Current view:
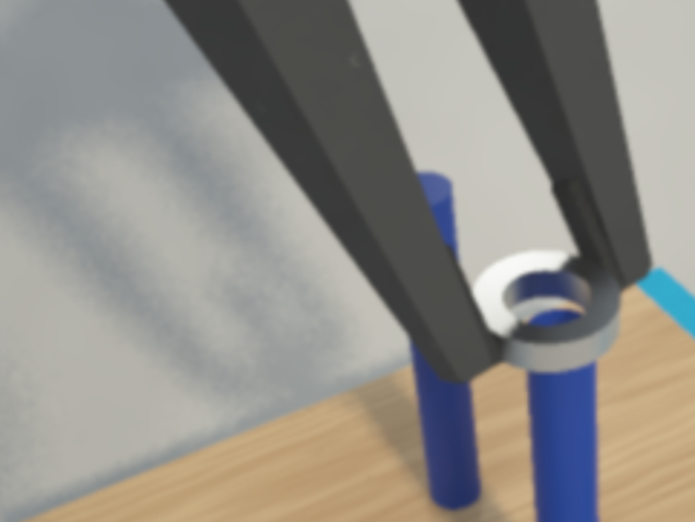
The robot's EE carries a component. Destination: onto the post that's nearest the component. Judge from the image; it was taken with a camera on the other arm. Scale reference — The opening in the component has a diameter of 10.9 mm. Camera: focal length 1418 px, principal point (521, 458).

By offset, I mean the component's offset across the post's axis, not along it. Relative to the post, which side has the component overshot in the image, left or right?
Left
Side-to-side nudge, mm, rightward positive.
1.5 mm
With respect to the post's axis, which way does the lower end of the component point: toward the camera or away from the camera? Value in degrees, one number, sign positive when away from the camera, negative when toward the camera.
1
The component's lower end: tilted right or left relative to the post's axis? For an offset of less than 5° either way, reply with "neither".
neither
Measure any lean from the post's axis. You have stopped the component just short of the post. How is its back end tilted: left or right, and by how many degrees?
Right, 2°
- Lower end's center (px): (546, 325)
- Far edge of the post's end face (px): (558, 308)
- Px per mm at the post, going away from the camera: 5.2
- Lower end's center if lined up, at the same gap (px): (559, 327)
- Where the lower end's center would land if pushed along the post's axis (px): (546, 328)
